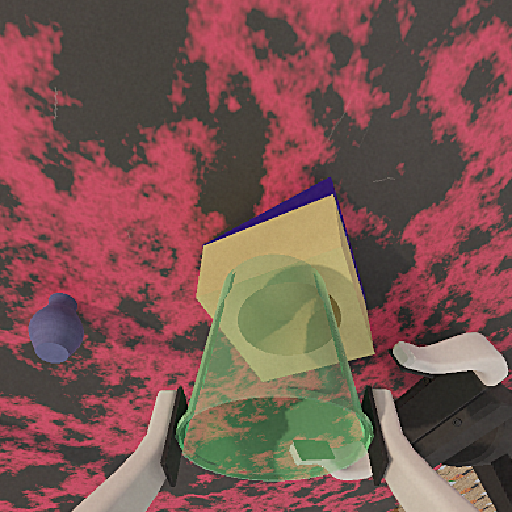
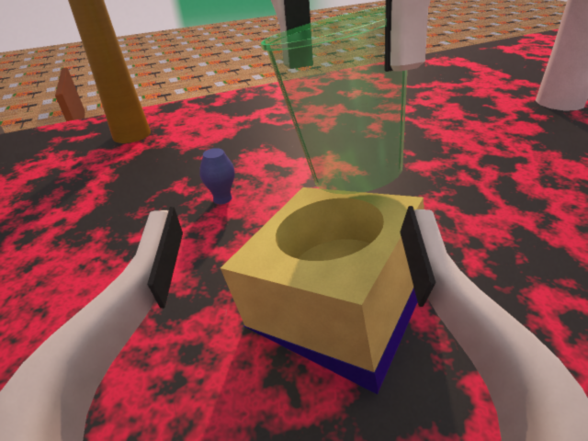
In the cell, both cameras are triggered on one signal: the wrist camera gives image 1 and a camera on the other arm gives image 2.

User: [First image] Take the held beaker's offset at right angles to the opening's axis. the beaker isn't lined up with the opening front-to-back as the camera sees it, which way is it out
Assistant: forward, toward the camera
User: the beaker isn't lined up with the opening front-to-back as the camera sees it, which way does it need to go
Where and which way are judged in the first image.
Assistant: back, away from the camera
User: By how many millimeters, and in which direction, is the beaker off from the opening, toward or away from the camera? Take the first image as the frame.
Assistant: 27.4 mm toward the camera
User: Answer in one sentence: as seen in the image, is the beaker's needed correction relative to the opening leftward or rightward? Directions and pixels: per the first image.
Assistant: Its needed correction is rightward.
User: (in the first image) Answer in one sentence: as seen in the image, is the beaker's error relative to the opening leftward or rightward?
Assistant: Its error is leftward.
